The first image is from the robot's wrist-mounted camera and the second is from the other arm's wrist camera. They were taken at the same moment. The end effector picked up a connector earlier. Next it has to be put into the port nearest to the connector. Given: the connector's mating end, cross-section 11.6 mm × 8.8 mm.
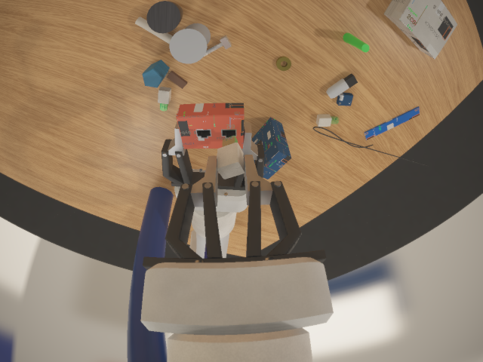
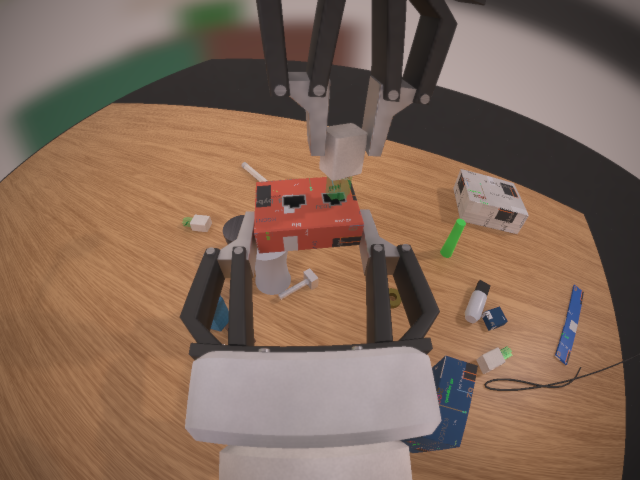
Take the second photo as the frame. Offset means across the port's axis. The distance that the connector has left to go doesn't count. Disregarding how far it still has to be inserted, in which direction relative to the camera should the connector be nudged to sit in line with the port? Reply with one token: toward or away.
away

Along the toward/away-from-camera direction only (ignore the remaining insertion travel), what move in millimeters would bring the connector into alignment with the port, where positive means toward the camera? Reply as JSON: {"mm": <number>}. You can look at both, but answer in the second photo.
{"mm": -2.8}

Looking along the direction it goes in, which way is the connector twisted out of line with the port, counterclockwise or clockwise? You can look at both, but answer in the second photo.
It's twisted 22.1° counterclockwise out of line.

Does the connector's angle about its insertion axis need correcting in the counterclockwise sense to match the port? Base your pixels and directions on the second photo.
No.

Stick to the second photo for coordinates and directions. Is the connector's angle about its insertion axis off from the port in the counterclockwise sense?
Yes.

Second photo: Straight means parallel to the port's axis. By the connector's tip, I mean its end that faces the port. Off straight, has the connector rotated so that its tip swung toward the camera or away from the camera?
Toward the camera

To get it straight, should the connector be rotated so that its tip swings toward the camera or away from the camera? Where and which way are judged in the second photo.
Away from the camera

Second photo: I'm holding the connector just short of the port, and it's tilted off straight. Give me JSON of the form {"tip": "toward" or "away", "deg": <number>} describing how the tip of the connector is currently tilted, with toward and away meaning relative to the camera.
{"tip": "toward", "deg": 6.0}

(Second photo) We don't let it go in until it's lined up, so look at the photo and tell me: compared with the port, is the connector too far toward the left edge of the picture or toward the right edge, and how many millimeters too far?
Toward the right edge, 1.7 mm
